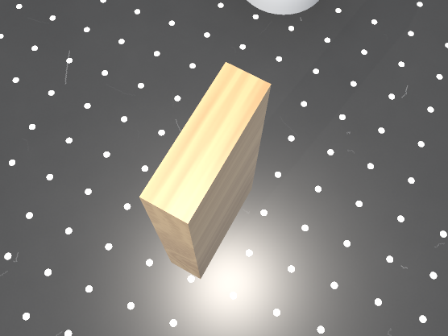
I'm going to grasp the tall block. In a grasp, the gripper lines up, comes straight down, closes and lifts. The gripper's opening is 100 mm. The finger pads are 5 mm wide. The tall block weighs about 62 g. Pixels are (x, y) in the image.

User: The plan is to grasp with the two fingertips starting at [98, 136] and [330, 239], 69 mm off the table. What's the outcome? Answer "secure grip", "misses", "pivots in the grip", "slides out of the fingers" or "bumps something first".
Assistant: secure grip
